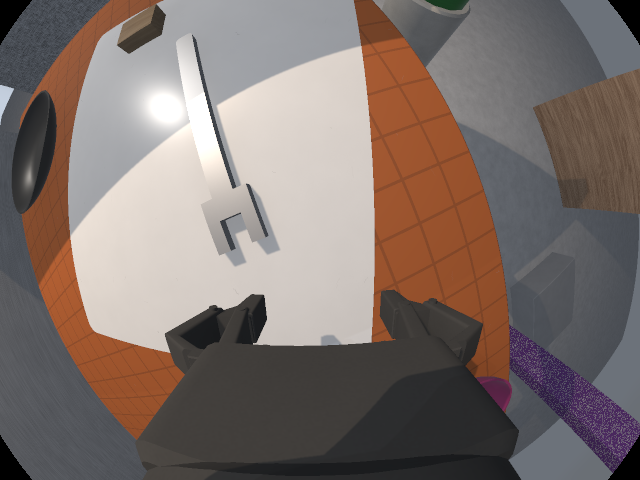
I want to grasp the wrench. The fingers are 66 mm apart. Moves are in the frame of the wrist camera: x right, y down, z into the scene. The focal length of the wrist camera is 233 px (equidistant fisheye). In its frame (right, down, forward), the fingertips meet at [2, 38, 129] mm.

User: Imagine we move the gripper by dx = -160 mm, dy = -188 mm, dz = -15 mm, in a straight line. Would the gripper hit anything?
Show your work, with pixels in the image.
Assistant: Path of the gripper's tip: [323, 307] to [135, 65]
Height above the table: 50 mm to 38 mm
Nothing is in the way.
Answer: No.

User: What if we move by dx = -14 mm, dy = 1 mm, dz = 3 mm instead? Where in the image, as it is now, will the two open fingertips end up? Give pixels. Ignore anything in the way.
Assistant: [245, 307] and [356, 305]

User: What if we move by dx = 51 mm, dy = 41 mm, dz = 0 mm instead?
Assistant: [352, 368] and [447, 355]
